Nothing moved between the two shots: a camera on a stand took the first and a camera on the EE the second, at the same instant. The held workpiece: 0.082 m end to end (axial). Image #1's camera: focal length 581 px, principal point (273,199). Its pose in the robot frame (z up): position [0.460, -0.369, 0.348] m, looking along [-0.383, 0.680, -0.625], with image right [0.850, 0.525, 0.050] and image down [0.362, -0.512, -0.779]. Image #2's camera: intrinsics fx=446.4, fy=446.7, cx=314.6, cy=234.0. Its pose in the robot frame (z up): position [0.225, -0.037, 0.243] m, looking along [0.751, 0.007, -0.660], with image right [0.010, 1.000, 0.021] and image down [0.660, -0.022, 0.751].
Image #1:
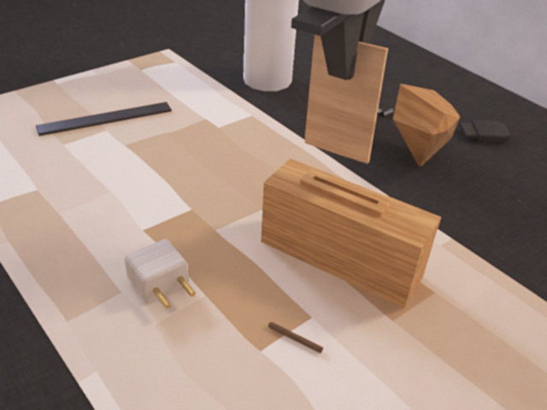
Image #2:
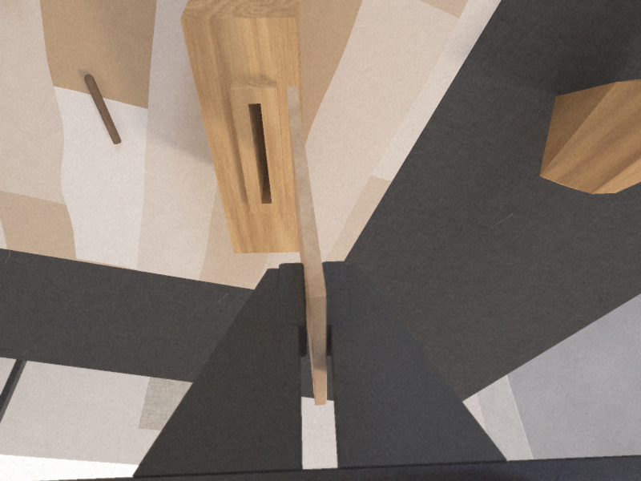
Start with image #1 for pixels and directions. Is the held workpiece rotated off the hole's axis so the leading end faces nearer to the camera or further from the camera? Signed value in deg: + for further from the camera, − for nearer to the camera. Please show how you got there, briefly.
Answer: Leading end at (336,152)
50 mm back along its center line: (344,87)
If it were straight, that would be at (344,90)
The difference has a component of 3.1 px further from the camera
At about 0.7 px/mm, that's 3.1 / 0.7 = 4.4 mm
Its back end leans asin(4.4 / 50) = 5° that way, so its leading end points nearer to the camera
=> -5
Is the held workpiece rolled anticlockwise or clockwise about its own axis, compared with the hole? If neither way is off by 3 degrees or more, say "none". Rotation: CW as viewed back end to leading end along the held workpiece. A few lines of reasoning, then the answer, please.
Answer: Across its leading end, its midline runs from (305,142) to (368,162)
Matched to the hole, that would run from (305,142) to (367,162)
So it's rolled about 1° anticlockwise
=> none
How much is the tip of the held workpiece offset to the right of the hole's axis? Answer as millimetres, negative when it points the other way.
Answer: -10.2
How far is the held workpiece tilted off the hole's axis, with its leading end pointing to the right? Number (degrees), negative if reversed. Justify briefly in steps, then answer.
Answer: Leading end at (336,152)
50 mm back along its center line: (344,87)
If it were straight, that would be at (344,90)
The difference has a component of 0.9 px to the left
At about 1.5 px/mm, that's 0.9 / 1.5 = 0.6 mm
Its back end leans asin(0.6 / 50) = 1° that way, so its leading end points to the right
=> 1
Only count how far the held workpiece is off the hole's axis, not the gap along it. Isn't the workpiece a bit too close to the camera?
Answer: No
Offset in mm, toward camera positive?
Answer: -20.1 mm
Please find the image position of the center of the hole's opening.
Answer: (344,189)
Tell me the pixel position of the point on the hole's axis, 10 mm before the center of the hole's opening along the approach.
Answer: (346,178)
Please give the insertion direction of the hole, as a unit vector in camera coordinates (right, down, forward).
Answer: [-0.05, 0.78, 0.63]
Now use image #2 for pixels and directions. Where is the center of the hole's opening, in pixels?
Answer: (261,158)
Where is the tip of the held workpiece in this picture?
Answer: (295,151)
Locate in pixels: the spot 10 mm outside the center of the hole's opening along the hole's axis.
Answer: (259,174)
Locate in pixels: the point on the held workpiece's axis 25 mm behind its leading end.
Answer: (300,197)
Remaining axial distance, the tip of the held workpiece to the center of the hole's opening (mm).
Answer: 17.0 mm
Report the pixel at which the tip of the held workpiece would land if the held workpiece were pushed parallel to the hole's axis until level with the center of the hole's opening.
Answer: (295,123)
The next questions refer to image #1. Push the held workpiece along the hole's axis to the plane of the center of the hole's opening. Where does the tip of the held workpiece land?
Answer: (333,171)
